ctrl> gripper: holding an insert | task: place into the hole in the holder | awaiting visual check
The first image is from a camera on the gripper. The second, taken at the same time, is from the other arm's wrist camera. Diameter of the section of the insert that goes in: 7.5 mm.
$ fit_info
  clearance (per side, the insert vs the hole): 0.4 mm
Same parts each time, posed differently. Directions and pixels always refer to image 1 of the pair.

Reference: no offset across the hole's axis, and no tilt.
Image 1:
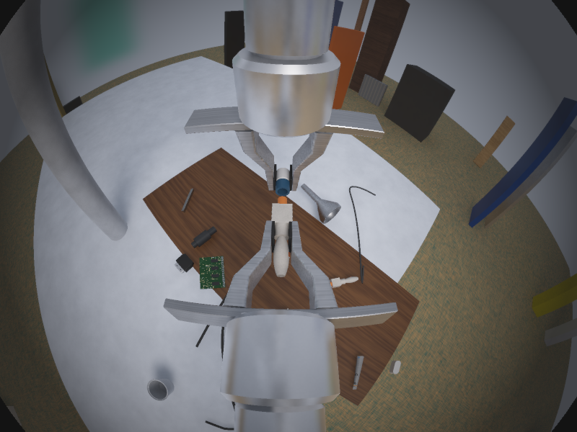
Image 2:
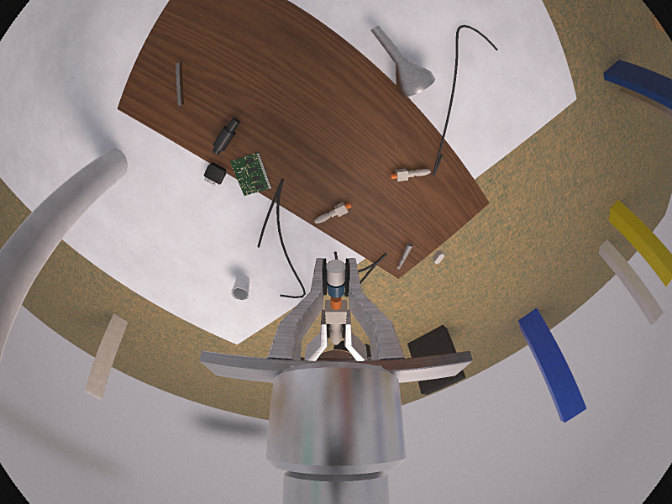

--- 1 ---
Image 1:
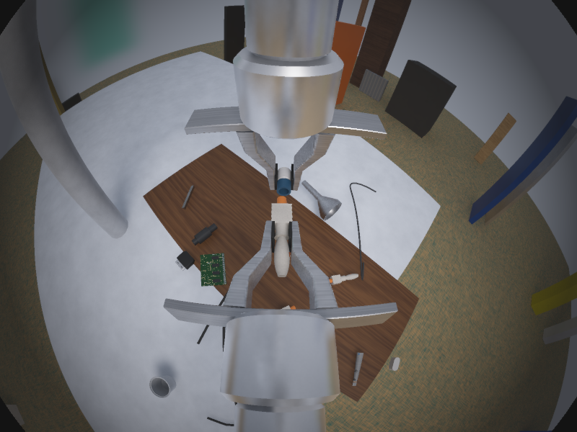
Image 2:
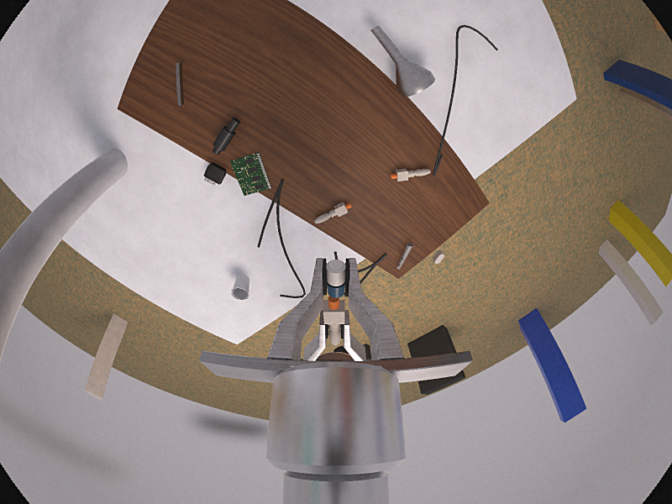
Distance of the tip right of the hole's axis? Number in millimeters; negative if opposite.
-1.6
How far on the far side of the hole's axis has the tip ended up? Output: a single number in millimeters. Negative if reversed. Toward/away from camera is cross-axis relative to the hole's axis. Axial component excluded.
-0.1
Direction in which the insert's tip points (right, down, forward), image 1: [-0.02, -0.84, 0.54]

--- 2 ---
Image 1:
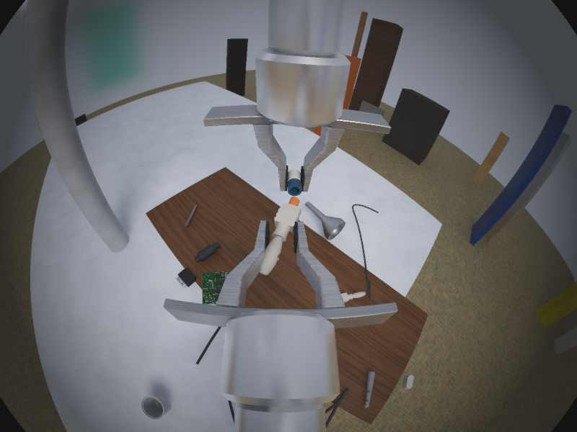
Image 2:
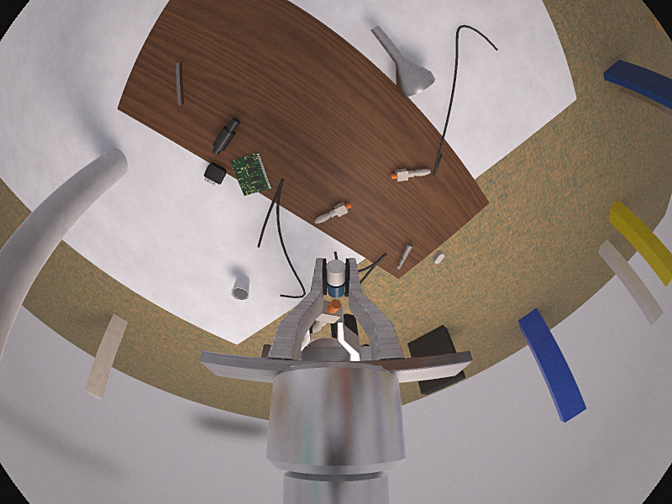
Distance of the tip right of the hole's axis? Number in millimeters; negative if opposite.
+0.2
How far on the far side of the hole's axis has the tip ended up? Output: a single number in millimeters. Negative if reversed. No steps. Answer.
-1.6
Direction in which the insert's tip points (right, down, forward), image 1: [0.35, -0.82, 0.45]

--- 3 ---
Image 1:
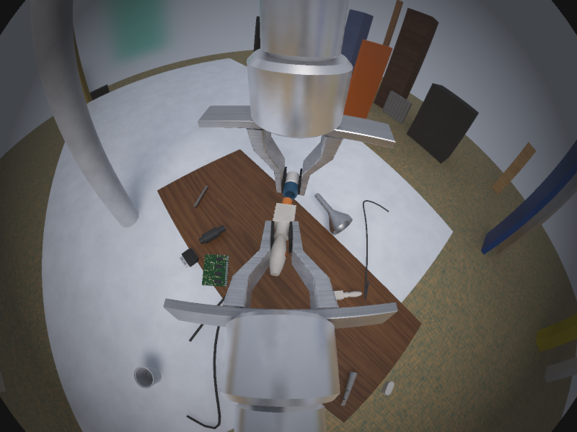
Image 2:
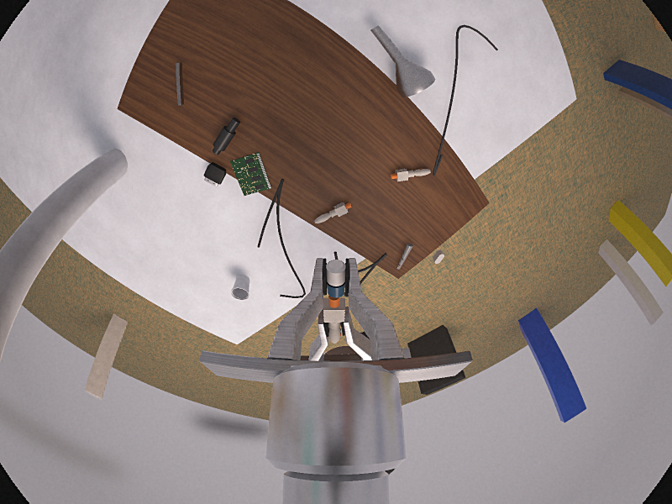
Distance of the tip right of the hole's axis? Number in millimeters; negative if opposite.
-1.2
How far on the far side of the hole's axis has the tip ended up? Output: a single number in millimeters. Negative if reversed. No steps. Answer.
+0.4
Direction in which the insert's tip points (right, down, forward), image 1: [0.13, -0.80, 0.58]

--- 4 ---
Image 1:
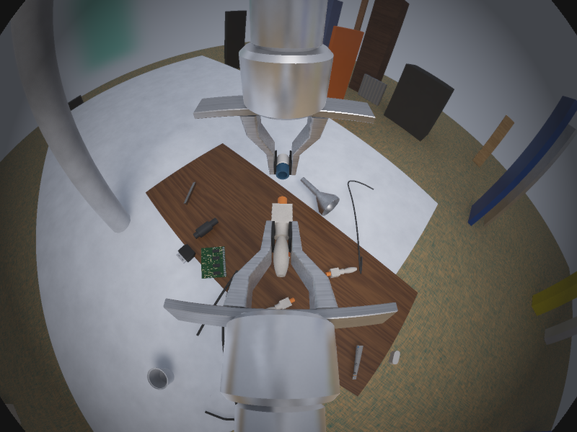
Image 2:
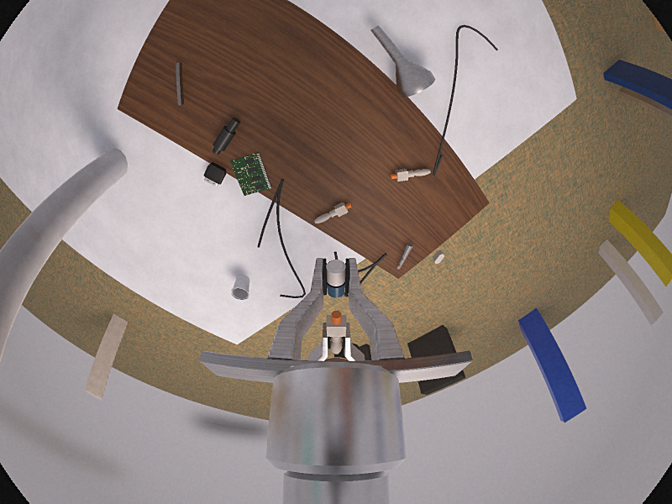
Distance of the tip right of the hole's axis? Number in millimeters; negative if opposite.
+0.3
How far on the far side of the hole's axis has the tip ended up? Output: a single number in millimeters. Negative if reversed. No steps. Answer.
0.0
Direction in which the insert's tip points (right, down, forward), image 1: [0.00, -0.83, 0.55]

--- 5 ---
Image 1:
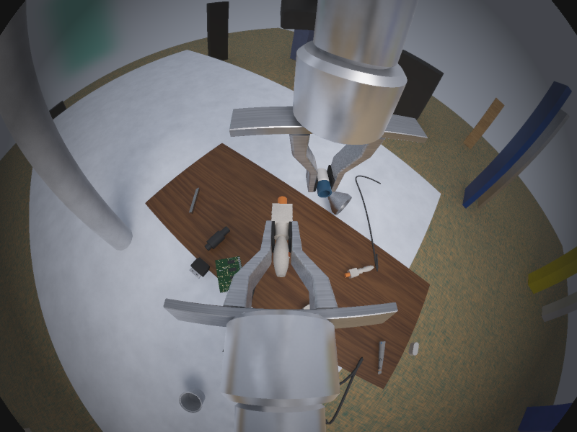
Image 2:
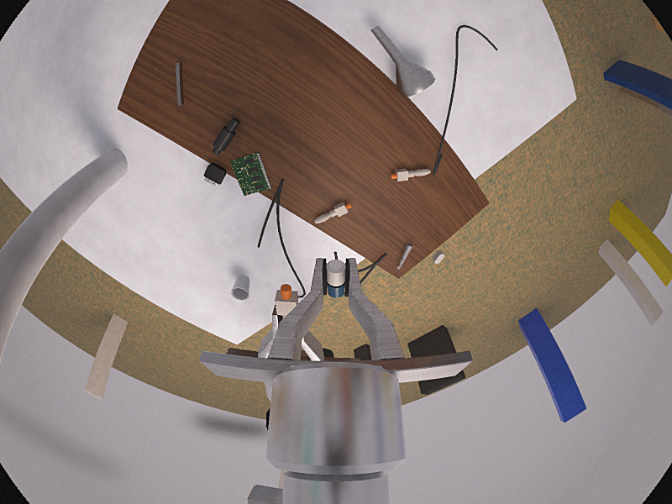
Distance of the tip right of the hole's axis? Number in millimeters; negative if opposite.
-33.9
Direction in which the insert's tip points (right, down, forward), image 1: [0.00, -0.83, 0.55]
